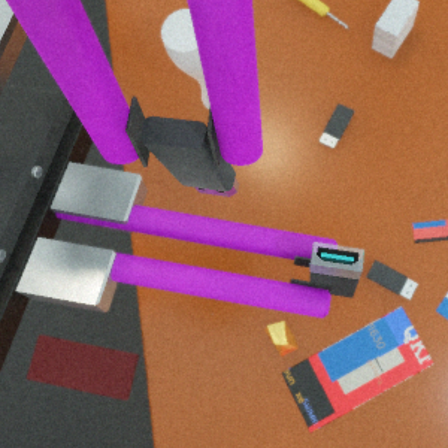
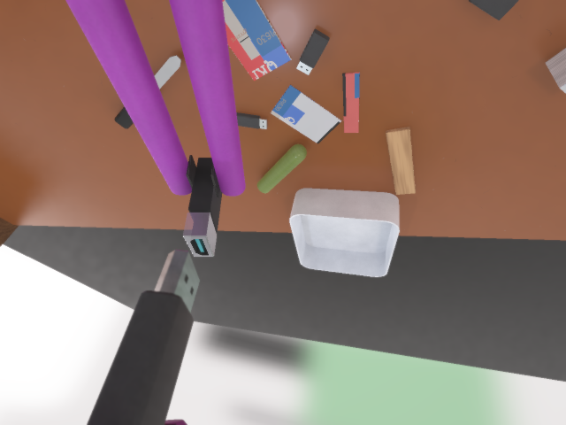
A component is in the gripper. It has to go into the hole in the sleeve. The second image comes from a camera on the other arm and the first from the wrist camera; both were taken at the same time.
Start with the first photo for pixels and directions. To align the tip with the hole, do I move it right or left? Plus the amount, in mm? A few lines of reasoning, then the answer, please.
Tip at [216, 188], hole at [337, 256]
Gap along the axis ≈ 23.3 mm
Pushed straight in, it lands at [227, 217]
Its miss has a component of 104.0 px left
Scale that way ≈ 2.89 px/mm
Offset = 104.0 / 2.89 = 36.0 mm
Answer: right, 36.0 mm
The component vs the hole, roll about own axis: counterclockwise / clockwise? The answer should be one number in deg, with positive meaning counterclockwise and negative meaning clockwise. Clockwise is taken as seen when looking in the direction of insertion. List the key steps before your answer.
Across its tip, its midline runs from [214, 195] to [218, 181]
Matched to the hole, that would run from [215, 195] to [218, 181]
So it's rolled about 1° clockwise
Answer: -1
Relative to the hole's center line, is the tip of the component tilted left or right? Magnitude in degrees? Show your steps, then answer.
Tip at [216, 188]
30 mm back along its center line: [184, 147]
If it were straight, that would be at [196, 136]
The difference has a component of 13.0 px left
At about 3.98 px/mm, that's 13.0 / 3.98 = 3.3 mm
Its tail end leans asin(3.3 / 30) = 6° that way, so its tip points right
Answer: right, 6°
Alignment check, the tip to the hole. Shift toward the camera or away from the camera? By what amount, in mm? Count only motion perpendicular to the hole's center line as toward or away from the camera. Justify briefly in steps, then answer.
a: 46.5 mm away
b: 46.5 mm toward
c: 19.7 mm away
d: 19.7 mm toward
The first photo: tip at [216, 188], hole at [337, 256]
The second photo: tip at [184, 265], hole at [199, 247]
Let g be the gap along the axis, d the offset away from the first photo's camera, and s the offset to the right in the first photo
s ≈ -36.0 mm
In the first photo it looks 13.4 mm out along the axis: 0.32 g + 0.89 d + 0.32 s = 13.4
In the second photo it looks 4.1 mm out along the axis: 0.91 g - 0.22 d + 0.35 s = 4.1
Solving: g = 23.1 mm, d = 19.7 mm
Answer: d
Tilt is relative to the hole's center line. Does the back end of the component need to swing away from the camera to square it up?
Yes
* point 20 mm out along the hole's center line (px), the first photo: [341, 235]
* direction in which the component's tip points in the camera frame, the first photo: [0.11, 0.33, 0.94]
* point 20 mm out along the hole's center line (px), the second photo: [190, 301]
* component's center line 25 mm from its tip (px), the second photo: [137, 402]
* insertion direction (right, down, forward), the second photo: [-0.01, -0.84, 0.54]
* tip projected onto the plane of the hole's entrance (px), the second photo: [200, 180]
